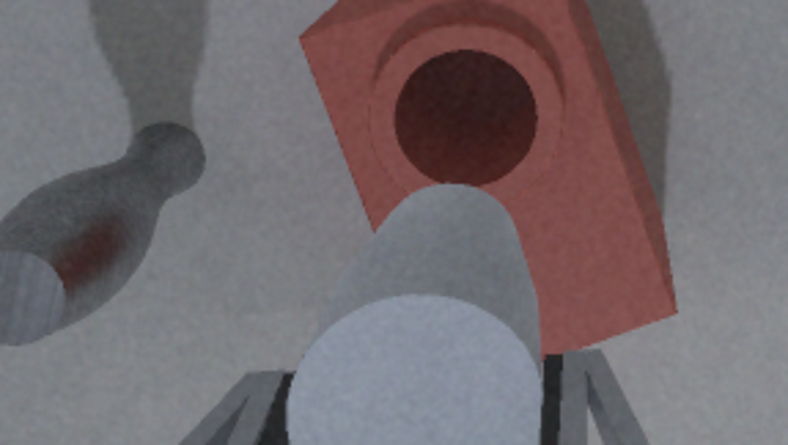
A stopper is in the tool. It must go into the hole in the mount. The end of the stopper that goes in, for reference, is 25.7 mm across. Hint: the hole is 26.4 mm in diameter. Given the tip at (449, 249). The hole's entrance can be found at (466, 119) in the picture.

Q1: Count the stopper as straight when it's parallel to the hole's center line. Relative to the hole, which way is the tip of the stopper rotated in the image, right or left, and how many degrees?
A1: Left, 2 degrees
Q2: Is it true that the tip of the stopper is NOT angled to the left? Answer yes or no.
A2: no
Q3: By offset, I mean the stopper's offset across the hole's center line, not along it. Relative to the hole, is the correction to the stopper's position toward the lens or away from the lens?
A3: Toward the lens
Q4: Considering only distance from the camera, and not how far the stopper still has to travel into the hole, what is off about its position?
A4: It is too far from the camera
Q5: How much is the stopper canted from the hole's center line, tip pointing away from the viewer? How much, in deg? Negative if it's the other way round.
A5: -1
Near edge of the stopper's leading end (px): (470, 185)
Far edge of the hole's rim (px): (444, 184)
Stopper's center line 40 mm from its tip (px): (417, 409)
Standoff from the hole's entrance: 53.4 mm
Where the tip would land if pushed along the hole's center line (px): (483, 134)
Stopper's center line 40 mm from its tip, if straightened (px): (404, 397)
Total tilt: 3°
